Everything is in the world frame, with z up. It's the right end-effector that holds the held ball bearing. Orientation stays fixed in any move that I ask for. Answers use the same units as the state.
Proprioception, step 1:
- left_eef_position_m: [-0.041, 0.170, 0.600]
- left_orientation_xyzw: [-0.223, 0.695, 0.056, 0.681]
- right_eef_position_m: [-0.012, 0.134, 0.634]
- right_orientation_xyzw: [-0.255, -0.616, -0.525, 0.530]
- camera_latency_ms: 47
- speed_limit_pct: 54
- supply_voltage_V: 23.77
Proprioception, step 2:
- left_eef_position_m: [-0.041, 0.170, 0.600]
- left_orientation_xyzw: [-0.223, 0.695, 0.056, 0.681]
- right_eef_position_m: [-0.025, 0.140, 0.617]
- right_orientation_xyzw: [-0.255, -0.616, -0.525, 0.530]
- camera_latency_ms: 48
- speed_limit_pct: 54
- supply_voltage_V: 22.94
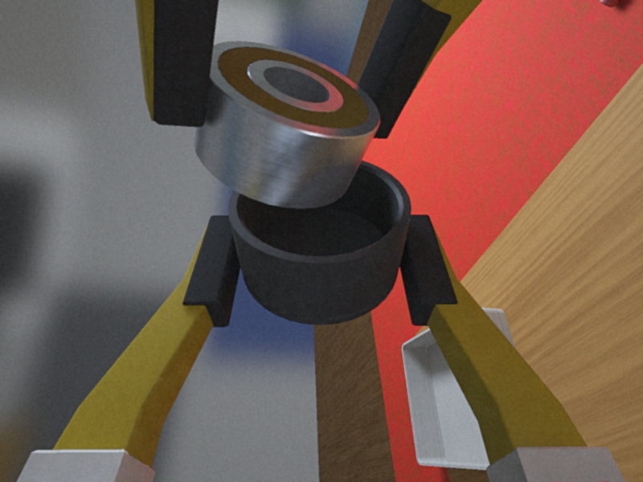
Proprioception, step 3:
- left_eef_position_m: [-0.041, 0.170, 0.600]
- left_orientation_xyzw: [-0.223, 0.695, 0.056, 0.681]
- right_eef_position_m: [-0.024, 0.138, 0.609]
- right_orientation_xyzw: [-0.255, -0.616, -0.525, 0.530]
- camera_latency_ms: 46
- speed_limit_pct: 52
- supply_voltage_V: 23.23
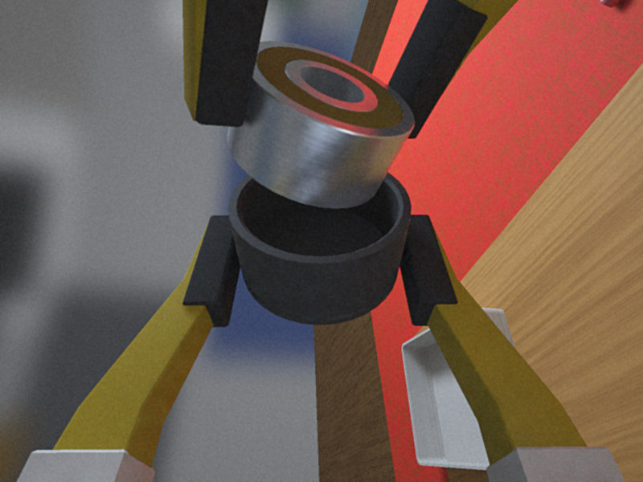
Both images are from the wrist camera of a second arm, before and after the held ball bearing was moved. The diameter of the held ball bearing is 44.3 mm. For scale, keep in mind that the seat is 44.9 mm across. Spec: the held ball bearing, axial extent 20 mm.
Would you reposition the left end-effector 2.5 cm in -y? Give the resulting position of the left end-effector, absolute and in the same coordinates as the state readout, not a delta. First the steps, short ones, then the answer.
Now at [-0.041, 0.170, 0.600]
Move by [0.000, -0.025, 0.000]
x: -0.041 + 0.000 = -0.041
y: 0.170 - 0.025 = 0.145
z: 0.600 + 0.000 = 0.600
So: [-0.041, 0.145, 0.600]

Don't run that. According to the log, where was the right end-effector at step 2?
[-0.025, 0.140, 0.617]
